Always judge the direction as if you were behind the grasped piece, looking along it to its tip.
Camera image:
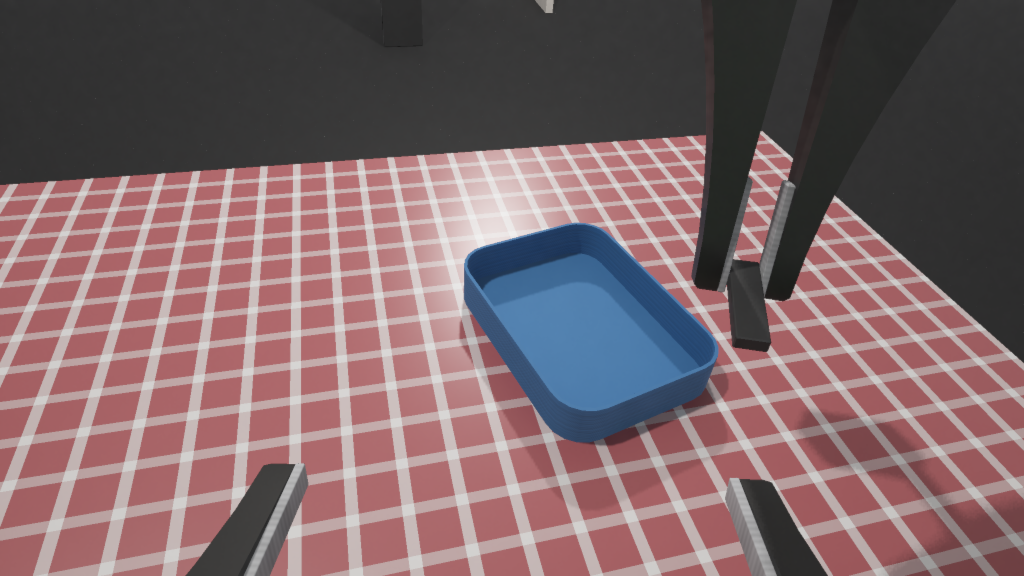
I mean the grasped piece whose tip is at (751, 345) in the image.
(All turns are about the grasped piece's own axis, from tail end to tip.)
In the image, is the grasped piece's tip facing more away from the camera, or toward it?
toward
